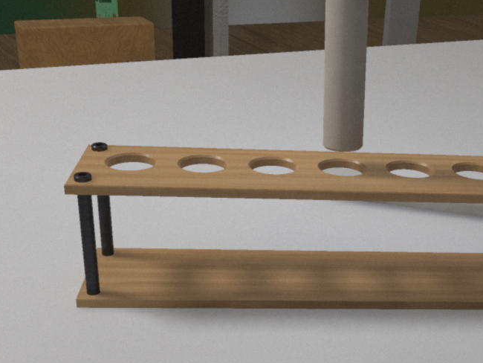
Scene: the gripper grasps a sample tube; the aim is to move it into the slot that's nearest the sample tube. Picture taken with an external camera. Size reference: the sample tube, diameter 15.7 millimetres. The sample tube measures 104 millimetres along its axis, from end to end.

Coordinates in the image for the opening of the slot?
(342,167)
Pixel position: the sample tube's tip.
(342,147)
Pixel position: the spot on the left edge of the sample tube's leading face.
(324,146)
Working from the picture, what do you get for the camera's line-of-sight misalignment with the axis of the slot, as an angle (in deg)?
70 degrees
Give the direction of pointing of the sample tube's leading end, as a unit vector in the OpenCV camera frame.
[-0.03, 0.92, 0.39]
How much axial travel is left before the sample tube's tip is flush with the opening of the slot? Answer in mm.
8.4 mm
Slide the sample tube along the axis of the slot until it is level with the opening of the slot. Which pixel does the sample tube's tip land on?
(341,167)
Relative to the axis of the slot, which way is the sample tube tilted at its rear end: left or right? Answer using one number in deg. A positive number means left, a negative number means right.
2
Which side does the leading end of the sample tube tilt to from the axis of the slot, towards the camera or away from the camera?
towards
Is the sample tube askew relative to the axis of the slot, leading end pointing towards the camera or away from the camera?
towards
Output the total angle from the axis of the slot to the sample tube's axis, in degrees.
5 degrees
